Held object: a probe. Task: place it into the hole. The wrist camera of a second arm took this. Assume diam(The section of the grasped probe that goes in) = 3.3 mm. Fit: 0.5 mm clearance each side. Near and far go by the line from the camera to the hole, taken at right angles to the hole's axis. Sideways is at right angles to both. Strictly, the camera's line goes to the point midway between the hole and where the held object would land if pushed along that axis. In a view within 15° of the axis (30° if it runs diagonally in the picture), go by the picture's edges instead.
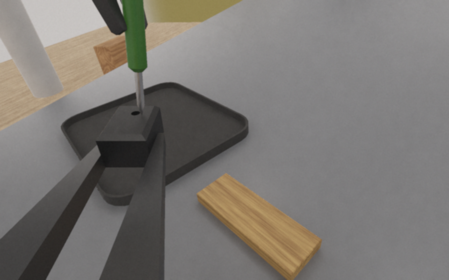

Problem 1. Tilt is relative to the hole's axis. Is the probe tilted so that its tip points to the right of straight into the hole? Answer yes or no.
no
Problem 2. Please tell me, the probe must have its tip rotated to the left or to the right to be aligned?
To the right.
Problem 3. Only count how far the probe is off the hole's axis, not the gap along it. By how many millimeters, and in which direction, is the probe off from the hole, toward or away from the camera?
2.8 mm toward the camera
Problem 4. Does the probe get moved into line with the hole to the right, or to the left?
left
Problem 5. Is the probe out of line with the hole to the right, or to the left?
right
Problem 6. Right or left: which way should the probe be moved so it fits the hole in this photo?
left
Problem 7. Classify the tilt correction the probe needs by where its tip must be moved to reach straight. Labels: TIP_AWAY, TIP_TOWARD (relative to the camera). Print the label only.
TIP_AWAY
